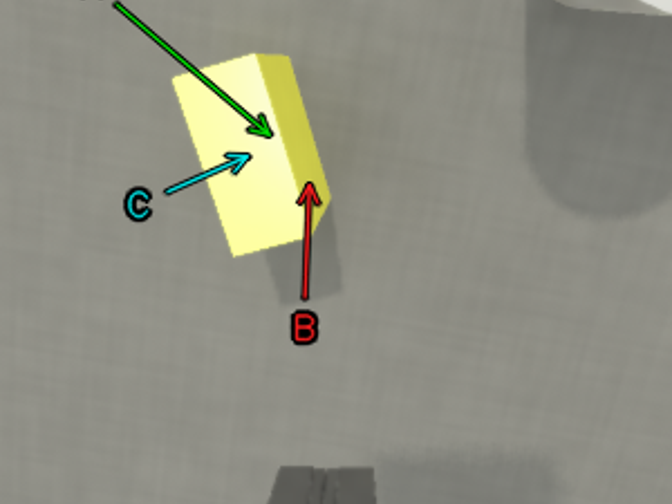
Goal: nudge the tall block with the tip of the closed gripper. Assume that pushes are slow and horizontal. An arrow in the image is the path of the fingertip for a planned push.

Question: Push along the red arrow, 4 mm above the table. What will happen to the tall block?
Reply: It slides, and turns counterclockwise by about 10° (seen from above).
